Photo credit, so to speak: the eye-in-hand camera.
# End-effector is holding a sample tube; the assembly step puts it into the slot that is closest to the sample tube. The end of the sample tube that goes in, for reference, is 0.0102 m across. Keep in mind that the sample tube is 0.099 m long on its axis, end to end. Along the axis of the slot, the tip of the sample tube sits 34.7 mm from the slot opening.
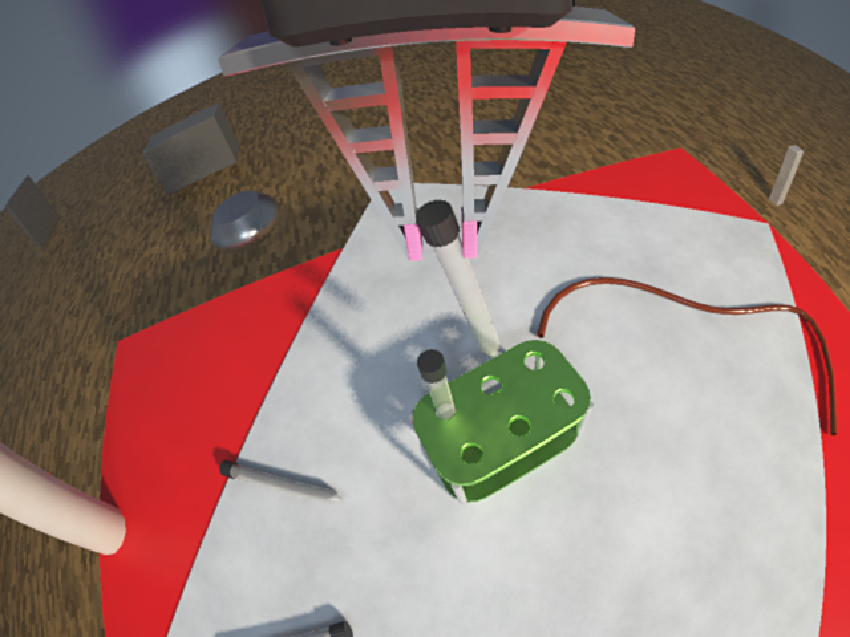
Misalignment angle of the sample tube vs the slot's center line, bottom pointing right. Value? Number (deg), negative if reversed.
+8.9

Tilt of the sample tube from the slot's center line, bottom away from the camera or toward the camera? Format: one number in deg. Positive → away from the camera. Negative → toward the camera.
+3.3

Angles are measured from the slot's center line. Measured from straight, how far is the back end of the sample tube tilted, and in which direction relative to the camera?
3.3°, toward the camera

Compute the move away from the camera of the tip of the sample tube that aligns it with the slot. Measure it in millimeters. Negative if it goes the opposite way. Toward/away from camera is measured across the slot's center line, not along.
+0.2

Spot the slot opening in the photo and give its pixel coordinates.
(491, 385)

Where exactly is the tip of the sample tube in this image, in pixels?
(493, 353)

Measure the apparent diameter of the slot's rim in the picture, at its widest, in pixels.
21 px

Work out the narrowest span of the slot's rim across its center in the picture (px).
18 px

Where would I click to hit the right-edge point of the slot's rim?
(501, 384)

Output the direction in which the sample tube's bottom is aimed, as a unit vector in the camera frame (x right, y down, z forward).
[0.32, 0.53, 0.79]

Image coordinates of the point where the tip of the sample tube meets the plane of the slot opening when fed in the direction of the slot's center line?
(495, 385)

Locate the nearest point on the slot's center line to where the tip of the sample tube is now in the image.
(488, 353)
